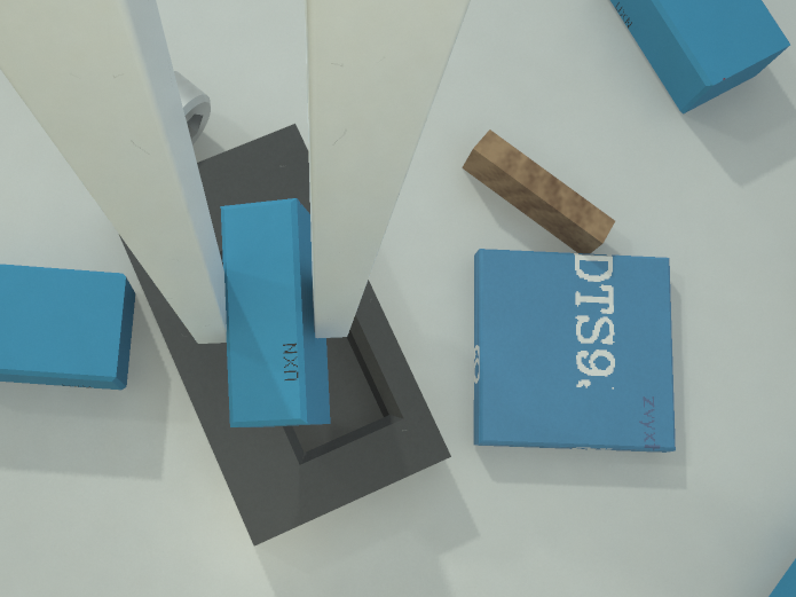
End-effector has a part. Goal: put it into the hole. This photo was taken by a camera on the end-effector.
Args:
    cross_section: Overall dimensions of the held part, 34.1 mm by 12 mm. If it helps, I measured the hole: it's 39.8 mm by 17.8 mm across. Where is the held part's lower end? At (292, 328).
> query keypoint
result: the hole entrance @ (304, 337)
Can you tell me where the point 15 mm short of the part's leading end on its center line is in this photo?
(271, 317)

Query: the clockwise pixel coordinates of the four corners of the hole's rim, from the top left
(219, 261), (304, 226), (390, 413), (304, 452)

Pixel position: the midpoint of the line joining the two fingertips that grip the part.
(272, 316)

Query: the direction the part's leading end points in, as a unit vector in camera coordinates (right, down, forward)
[0.22, 0.03, 0.98]

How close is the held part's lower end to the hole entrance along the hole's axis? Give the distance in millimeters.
Unclear when looking along the axis: roughly 7 to 24 mm. A look from the side would help.

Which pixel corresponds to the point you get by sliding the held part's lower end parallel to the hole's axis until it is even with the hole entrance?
(290, 342)

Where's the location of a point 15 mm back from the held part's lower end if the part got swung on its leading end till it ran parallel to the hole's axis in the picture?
(296, 306)

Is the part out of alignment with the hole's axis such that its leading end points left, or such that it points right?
Right

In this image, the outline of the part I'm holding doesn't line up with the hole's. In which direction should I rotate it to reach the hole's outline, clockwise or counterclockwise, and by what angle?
Counterclockwise, 22°.

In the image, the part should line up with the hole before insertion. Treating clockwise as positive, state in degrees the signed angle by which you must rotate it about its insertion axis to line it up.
-22°

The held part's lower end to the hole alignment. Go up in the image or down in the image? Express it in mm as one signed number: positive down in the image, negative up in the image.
-1

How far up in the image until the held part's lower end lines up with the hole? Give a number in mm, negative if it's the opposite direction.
1

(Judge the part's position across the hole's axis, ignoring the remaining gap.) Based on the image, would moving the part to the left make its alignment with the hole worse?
Yes

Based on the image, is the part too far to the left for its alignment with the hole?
Yes

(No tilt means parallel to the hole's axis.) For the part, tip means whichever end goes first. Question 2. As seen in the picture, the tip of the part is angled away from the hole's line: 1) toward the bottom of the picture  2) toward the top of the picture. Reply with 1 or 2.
2
